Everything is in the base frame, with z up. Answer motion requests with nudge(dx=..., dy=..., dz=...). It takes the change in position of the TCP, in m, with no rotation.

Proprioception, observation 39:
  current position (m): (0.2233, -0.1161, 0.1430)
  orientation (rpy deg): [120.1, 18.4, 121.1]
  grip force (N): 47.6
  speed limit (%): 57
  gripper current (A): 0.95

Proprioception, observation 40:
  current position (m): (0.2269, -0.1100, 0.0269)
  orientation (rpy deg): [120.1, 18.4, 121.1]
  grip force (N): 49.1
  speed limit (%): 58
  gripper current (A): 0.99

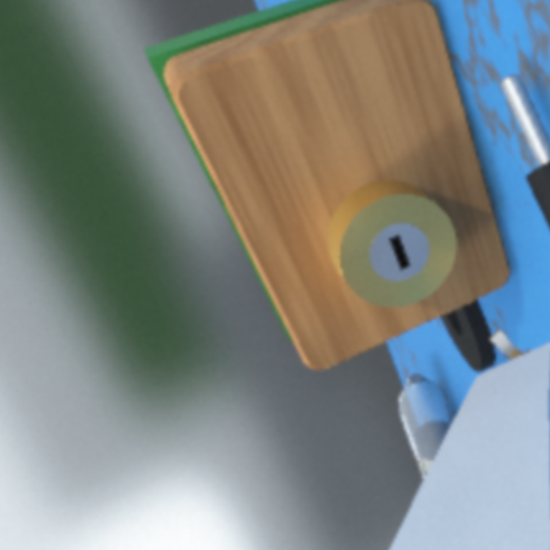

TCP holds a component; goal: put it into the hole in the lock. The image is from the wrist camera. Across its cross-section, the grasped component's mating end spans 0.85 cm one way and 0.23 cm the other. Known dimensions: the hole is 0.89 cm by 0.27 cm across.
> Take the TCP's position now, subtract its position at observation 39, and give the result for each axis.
(0.0036, 0.0061, -0.1161)
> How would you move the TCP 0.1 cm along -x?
nudge(dx=-0.0010, dy=0.0000, dz=0.0000)
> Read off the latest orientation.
[120.1, 18.4, 121.1]
